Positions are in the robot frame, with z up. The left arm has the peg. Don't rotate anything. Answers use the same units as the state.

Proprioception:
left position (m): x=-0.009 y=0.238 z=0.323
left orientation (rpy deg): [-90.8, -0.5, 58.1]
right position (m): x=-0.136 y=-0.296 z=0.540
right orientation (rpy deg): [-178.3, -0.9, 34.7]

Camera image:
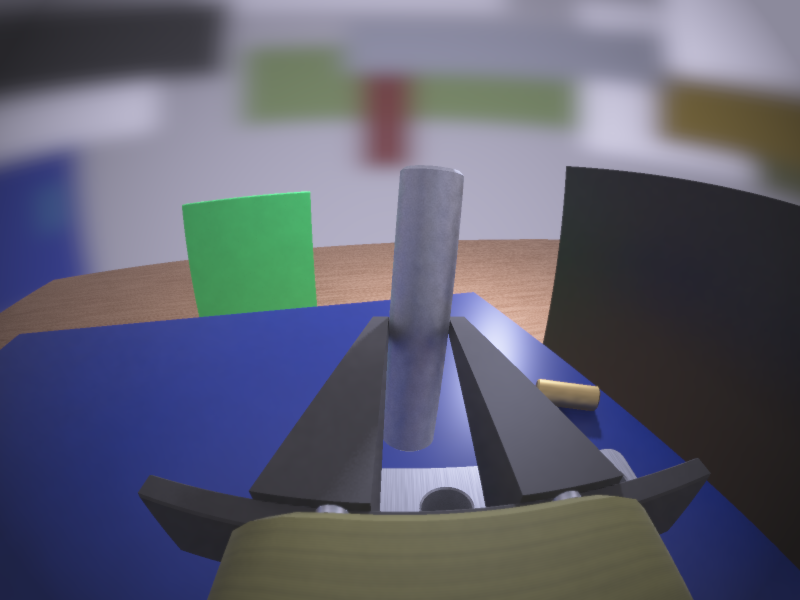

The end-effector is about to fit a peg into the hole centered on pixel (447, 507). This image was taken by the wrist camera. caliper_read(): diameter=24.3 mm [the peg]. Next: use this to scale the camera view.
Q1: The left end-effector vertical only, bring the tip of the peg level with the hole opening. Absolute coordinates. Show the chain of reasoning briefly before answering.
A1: Now at x=-0.009 y=0.238 z=0.323
Move by x=0.000 y=0.000 z=-0.046
x: -0.009 + 0.000 = -0.009
y: 0.238 + 0.000 = 0.238
z: 0.323 - 0.046 = 0.277
Answer: x=-0.009 y=0.238 z=0.277

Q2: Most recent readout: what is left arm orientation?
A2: [-90.8, -0.5, 58.1]

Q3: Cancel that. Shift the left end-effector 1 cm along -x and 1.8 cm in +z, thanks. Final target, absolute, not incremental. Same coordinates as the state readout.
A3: x=-0.019 y=0.238 z=0.341
